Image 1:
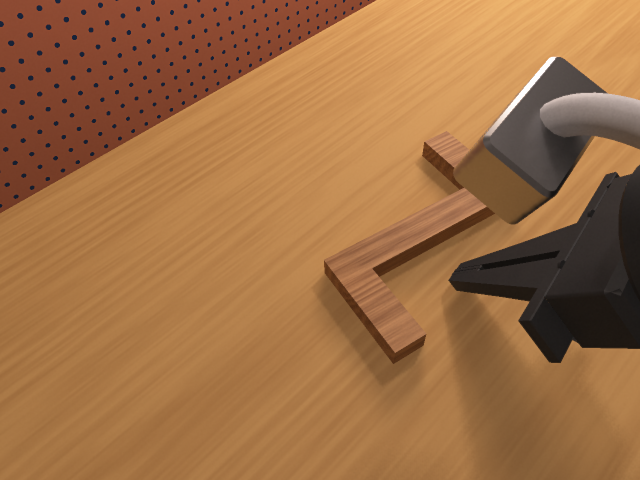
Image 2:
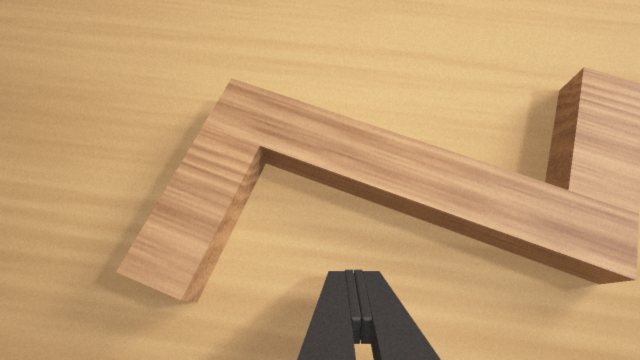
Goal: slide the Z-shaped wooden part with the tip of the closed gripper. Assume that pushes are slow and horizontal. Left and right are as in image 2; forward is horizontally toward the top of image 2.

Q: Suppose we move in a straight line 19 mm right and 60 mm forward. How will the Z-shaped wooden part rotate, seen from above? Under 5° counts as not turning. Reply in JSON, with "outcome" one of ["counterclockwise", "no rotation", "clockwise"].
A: {"outcome": "clockwise"}
